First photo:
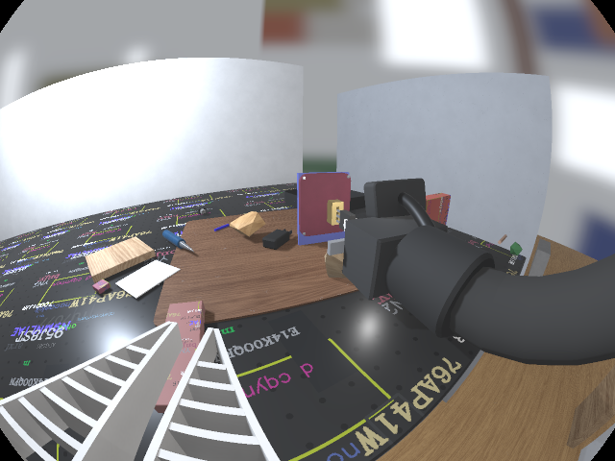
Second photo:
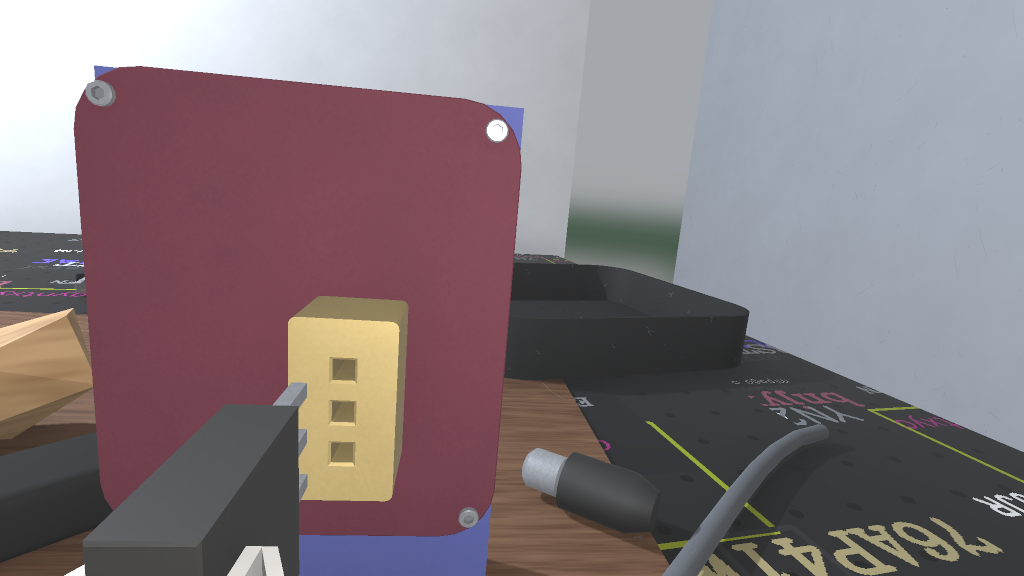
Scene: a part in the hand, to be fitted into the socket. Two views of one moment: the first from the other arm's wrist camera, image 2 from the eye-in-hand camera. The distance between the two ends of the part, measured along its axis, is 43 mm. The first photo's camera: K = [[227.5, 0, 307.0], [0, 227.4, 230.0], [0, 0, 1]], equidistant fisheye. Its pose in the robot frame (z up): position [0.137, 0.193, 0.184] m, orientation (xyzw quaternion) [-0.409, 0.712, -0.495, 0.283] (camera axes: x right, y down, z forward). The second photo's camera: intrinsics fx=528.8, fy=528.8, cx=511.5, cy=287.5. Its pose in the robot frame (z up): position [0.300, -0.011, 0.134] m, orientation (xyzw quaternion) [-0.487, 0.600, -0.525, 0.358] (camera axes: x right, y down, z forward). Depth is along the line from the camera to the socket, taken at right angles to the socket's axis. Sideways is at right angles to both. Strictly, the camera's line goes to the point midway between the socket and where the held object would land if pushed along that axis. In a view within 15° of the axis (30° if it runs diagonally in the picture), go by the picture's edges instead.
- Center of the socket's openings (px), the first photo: (337, 213)
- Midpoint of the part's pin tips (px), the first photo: (337, 215)
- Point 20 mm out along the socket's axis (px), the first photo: (344, 217)
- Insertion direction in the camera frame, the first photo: [-0.34, -0.33, 0.88]
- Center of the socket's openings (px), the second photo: (342, 413)
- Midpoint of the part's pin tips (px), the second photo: (299, 435)
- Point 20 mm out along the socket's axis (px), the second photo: (311, 473)
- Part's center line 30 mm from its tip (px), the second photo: (216, 567)
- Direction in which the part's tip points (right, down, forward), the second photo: [-0.09, -0.20, 0.98]
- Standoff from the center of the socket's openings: 8.4 mm
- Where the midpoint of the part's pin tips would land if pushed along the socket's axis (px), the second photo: (313, 413)
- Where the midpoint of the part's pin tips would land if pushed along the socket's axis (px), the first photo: (334, 214)
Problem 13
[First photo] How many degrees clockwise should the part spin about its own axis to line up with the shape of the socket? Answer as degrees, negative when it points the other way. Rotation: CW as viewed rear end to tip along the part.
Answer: 1
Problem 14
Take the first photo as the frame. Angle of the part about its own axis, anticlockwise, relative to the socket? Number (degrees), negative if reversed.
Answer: 1
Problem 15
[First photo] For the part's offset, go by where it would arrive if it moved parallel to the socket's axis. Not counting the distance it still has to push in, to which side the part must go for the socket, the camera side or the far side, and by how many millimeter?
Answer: To the far side, 4.1 mm.
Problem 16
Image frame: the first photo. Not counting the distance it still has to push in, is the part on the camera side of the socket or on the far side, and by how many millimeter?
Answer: On the camera side, 4.1 mm.
